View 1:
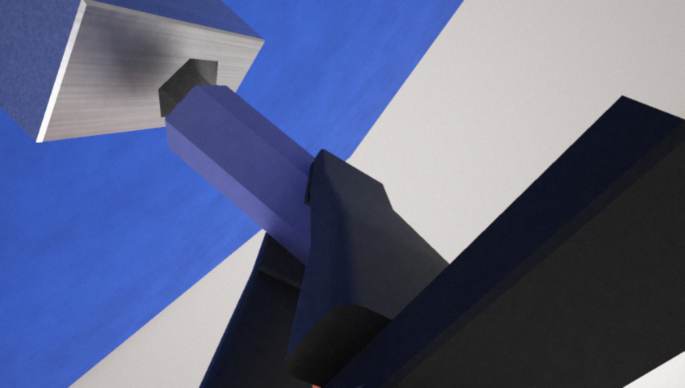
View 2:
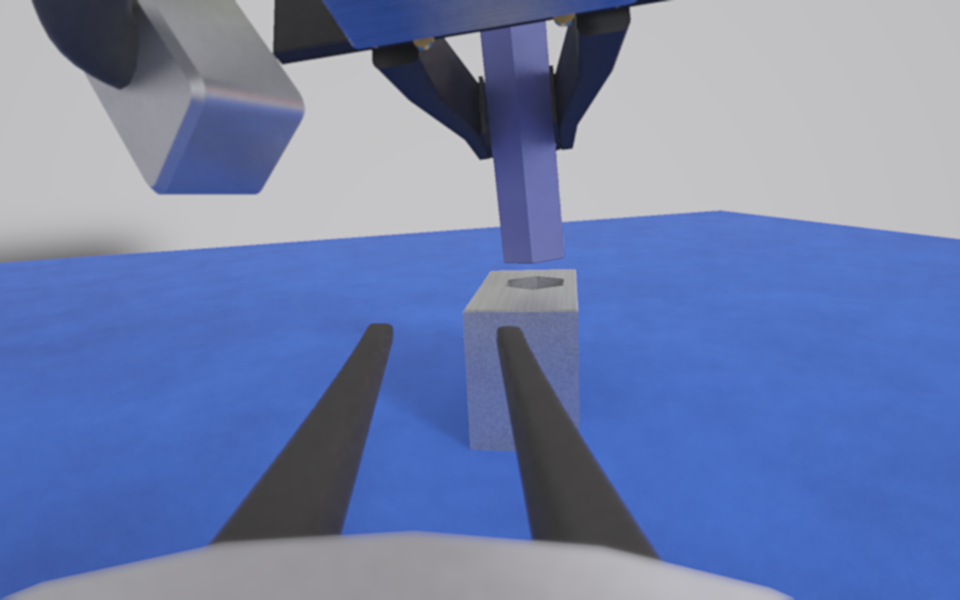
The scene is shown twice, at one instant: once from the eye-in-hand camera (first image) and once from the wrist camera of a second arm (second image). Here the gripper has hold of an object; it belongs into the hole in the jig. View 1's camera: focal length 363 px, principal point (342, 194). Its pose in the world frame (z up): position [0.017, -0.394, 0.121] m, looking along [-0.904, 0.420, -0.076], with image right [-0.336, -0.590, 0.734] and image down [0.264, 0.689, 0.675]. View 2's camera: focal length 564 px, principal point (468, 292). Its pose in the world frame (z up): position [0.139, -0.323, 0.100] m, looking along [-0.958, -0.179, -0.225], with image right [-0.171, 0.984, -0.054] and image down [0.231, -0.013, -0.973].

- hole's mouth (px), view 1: (189, 89)
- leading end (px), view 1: (196, 114)
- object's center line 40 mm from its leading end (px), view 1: (294, 197)
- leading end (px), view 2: (534, 258)
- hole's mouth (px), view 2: (534, 282)
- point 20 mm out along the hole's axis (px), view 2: (533, 232)
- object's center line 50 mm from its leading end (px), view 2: (522, 122)
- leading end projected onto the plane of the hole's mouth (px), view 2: (535, 286)
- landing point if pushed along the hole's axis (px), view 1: (170, 91)

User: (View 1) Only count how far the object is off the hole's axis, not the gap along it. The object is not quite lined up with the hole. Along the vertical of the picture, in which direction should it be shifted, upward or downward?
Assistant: Upward

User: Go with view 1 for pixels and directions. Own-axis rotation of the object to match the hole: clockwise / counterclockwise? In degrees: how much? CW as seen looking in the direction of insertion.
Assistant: 0.0°

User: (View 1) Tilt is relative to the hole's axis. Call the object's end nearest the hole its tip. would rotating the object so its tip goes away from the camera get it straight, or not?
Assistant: no

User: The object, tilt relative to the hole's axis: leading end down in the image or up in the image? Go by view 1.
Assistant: down

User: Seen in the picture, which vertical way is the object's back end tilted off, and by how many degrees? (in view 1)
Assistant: Up, 3.1°

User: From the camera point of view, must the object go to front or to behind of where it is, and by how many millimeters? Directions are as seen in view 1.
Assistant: To behind, 7 mm

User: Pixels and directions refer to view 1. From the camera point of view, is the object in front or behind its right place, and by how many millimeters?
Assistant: In front, 7 mm
